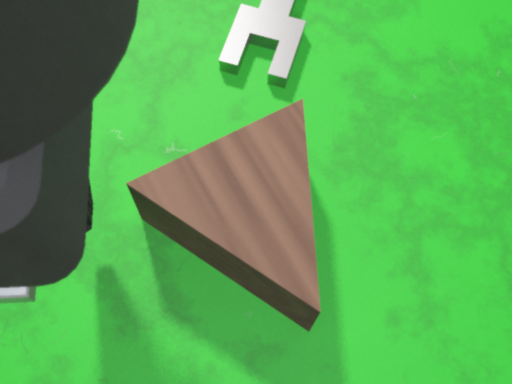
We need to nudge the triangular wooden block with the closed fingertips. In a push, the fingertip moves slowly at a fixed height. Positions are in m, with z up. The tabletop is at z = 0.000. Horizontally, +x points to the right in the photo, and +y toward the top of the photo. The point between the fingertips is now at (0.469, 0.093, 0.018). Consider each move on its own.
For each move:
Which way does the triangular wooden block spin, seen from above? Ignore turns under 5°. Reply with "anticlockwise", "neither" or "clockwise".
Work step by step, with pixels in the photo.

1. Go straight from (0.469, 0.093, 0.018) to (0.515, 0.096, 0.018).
Center of mass: (248, 211)
Path: (84, 216) to (210, 210)
Looking along the push, its line passes 0.001 m left of the center of mass.
The fingertip meets that side 53° from head-on, so it slides along it, and the force ends up left of the center of mass.
That turns it clockwise.
Answer: clockwise

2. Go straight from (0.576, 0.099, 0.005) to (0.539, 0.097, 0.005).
Center of mass: (248, 211)
Path: (371, 217) to (275, 220)
Looking along the push, its line passes 0.001 m right of the center of mass.
That leaves almost no lever to turn it.
Answer: neither

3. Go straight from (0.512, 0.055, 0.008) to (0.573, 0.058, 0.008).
Center of mass: (248, 211)
Path: (200, 328) to (373, 322)
Looking along the push, its line passes 0.040 m right of the center of mass.
Pushing on the right turns it counterclockwise.
Answer: anticlockwise

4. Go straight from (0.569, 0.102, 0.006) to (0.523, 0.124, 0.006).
Center of mass: (248, 211)
Path: (353, 208) to (235, 155)
Looking along the push, its line passes 0.023 m right of the center of mass.
Pushing on the right turns it counterclockwise.
Answer: anticlockwise
